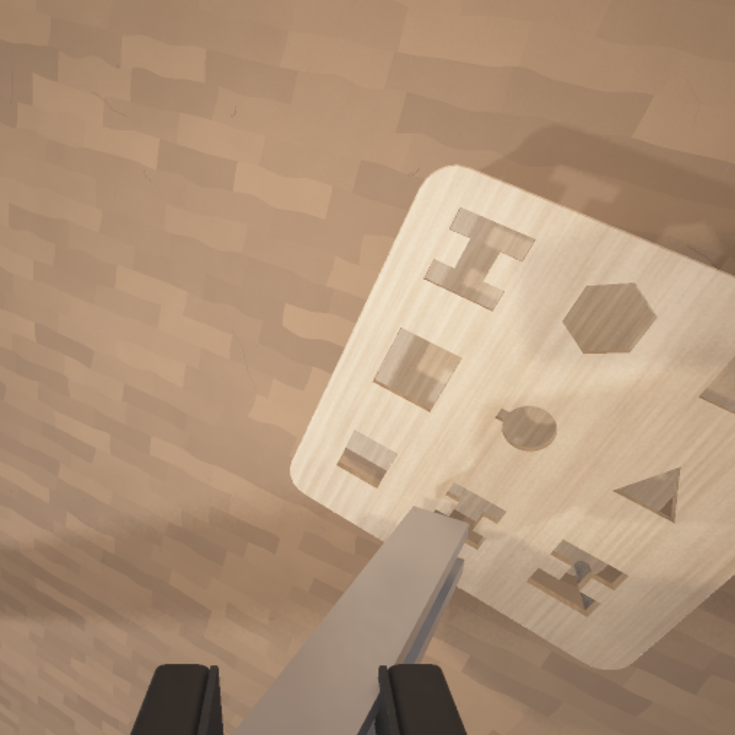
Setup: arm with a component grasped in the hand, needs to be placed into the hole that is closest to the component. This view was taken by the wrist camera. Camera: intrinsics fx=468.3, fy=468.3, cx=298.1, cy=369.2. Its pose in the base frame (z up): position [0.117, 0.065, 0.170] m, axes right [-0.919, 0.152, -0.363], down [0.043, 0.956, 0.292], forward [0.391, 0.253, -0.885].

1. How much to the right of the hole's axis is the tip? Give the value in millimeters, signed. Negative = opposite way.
-6.8
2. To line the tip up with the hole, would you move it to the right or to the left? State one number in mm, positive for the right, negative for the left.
6.8
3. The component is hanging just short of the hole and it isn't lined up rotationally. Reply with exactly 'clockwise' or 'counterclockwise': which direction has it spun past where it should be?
counterclockwise
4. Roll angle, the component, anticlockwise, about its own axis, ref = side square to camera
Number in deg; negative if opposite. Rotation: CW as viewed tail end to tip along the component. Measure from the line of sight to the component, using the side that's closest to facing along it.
20
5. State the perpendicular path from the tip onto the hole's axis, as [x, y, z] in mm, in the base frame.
[-7.0, -0.8, 0.0]
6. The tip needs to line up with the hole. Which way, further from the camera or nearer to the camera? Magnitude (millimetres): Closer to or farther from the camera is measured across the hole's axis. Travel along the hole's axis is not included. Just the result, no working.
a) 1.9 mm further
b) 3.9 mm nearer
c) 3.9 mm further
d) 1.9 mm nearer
d
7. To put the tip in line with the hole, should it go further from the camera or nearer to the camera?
Nearer
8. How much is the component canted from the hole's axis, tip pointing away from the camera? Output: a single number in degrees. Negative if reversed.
4
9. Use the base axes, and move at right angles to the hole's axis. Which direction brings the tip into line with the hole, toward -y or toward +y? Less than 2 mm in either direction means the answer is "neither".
neither
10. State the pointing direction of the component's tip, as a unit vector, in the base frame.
[-0.19, 0.10, -0.98]
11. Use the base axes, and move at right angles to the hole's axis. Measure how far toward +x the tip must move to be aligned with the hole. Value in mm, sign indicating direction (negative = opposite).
-7.0
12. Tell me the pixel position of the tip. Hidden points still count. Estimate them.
(437, 538)
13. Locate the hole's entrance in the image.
(465, 516)
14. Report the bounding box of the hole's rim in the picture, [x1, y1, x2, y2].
[430, 483, 503, 548]
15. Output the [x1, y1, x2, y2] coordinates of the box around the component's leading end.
[409, 506, 468, 572]
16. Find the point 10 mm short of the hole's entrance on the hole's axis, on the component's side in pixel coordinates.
(464, 537)
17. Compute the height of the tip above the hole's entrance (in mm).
10.8 mm
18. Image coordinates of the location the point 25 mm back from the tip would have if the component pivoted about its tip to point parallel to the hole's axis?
(427, 604)
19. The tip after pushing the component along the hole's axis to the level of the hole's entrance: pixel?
(441, 516)
